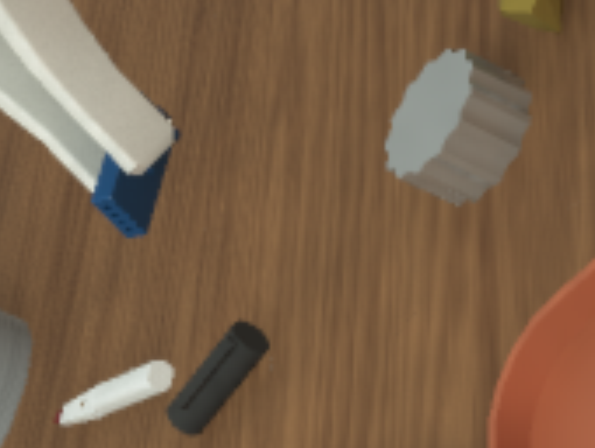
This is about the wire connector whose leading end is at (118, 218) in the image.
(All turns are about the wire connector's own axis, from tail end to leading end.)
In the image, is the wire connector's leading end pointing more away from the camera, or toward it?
Toward
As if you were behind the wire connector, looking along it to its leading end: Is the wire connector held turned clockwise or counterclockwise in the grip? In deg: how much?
Counterclockwise, 27°
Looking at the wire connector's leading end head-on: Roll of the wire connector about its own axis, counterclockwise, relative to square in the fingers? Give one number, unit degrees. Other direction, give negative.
-27
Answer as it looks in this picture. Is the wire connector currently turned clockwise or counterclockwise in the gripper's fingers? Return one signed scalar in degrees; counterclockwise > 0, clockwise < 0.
-27
